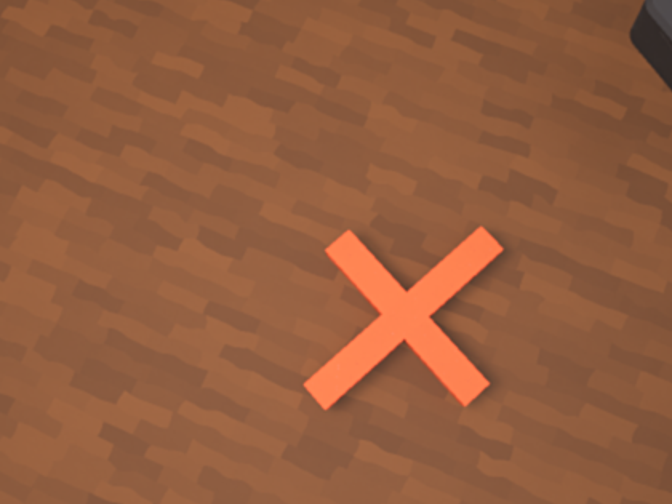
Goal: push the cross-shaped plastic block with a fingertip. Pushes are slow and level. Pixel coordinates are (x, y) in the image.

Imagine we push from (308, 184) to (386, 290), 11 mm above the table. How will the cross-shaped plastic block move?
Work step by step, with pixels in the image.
In the image, it goes mostly down.
The center of mass is at (405, 317).
The push's line passes through the center of mass.
Pushing down, through the center of mass, slides it with almost no turn.
Answer: It slides along with almost no turn.
